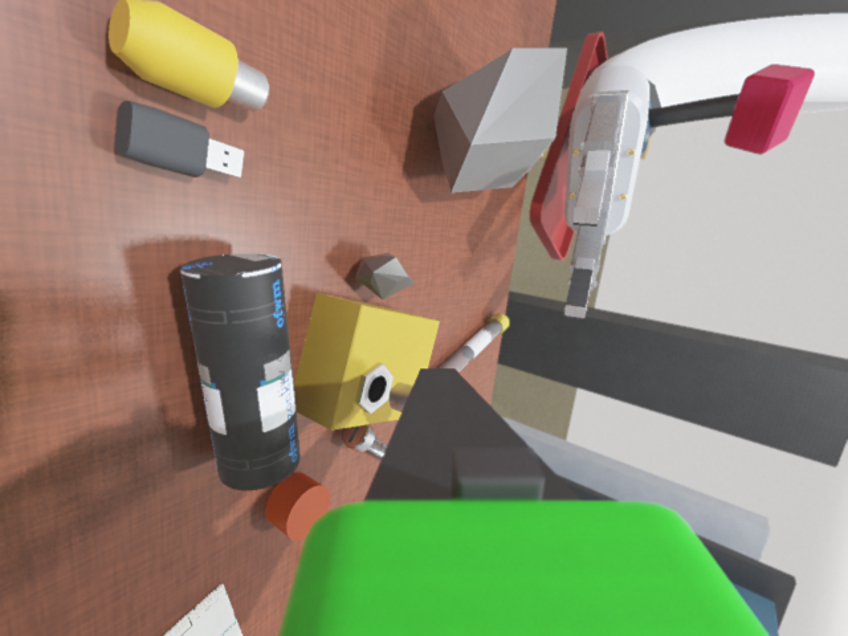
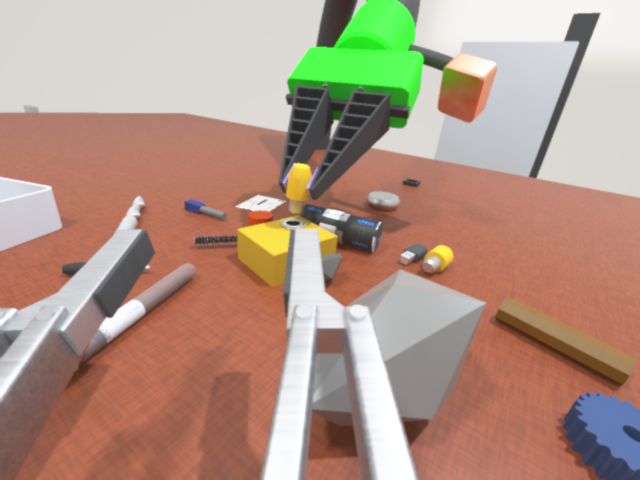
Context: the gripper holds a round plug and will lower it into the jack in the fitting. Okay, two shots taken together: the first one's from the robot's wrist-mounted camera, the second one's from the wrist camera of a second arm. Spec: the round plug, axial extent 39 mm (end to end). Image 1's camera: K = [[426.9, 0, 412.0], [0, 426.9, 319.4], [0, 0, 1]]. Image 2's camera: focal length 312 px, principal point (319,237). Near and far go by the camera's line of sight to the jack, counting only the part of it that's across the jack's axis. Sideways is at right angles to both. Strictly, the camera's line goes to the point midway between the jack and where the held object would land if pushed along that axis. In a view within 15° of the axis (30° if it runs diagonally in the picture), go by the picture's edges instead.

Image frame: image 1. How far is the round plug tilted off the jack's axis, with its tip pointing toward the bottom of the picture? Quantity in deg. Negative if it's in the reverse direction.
5.4

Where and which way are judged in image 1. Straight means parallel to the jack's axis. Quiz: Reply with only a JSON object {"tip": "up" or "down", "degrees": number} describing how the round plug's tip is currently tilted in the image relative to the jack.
{"tip": "down", "degrees": 5.4}

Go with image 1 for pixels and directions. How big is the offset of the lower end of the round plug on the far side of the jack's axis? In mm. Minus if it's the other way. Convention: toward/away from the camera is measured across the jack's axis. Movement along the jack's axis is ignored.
-1.2

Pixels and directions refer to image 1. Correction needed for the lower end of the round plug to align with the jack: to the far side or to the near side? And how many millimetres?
Far side, 1.2 mm

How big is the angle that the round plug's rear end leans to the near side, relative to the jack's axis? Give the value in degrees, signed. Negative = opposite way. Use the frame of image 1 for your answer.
2.1
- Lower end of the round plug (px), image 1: (394,395)
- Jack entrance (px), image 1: (377,389)
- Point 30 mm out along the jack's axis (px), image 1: (434,412)
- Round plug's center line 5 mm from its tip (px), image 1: (404,397)
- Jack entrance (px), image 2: (293,223)
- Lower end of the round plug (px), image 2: (295,211)
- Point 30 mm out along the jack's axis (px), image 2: (295,188)
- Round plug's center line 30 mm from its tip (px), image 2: (300,177)
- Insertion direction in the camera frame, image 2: [-0.09, 0.90, 0.42]
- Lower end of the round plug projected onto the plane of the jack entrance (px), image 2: (294,223)
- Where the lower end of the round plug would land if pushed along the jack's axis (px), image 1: (376,387)
